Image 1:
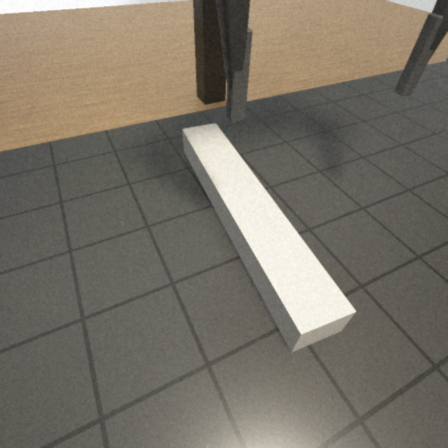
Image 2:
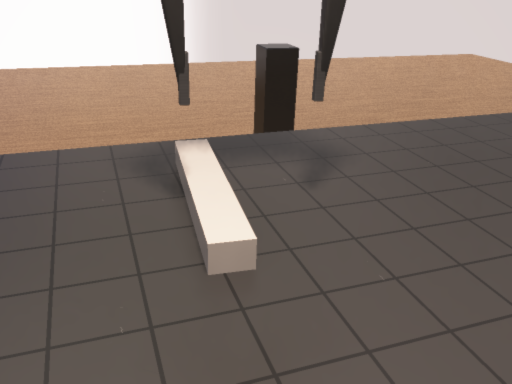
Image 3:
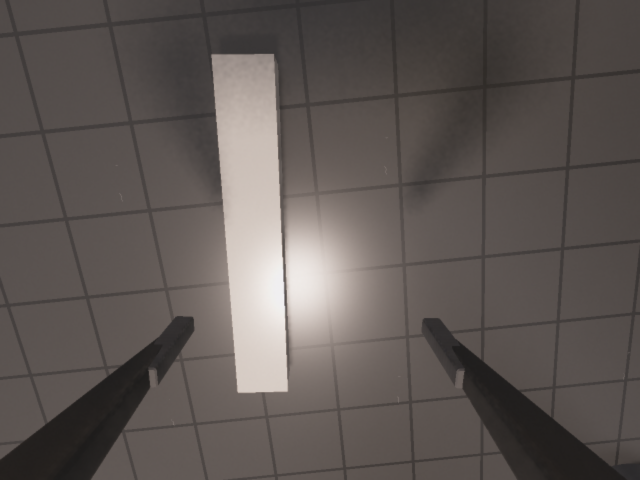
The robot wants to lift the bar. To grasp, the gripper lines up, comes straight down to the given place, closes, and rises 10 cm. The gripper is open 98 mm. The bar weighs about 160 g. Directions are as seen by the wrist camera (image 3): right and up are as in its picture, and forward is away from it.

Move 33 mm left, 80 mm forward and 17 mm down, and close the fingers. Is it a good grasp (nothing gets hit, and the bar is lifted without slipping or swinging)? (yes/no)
yes

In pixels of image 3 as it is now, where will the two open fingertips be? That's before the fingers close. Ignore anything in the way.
[186, 321] and [336, 322]

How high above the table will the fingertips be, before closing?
22 mm
